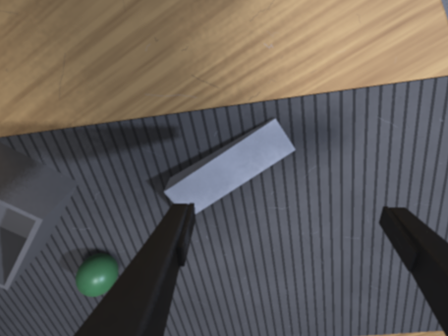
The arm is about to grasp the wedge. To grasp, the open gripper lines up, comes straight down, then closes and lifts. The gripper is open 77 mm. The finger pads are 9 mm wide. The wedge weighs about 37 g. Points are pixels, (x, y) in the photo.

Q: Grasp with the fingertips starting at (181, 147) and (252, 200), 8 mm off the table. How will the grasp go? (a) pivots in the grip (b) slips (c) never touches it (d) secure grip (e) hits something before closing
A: d
